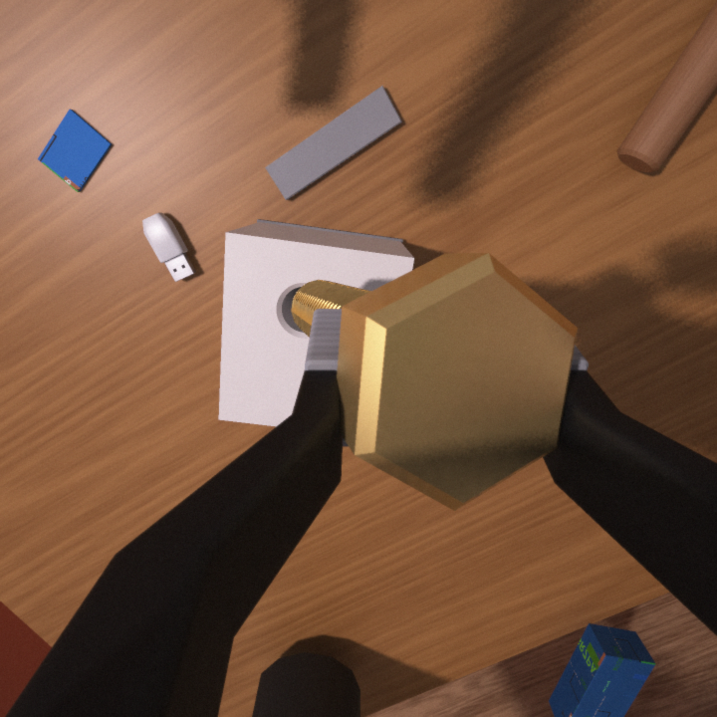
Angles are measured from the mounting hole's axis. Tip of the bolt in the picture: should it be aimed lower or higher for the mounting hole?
higher

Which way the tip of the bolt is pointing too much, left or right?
It points too much to the left.

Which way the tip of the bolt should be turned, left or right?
It should be turned to the right.

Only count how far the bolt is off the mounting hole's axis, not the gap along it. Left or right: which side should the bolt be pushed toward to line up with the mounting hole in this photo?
left

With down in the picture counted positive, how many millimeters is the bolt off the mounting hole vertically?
-9.6 mm
